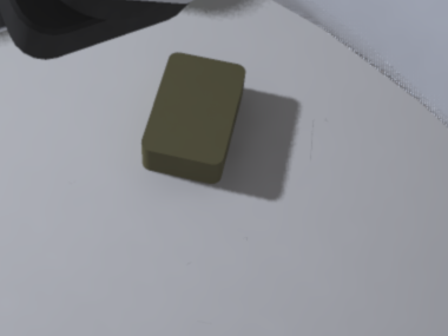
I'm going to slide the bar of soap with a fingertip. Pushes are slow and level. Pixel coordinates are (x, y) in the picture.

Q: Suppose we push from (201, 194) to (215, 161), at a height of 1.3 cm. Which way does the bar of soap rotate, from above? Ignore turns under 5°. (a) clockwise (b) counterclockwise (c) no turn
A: b
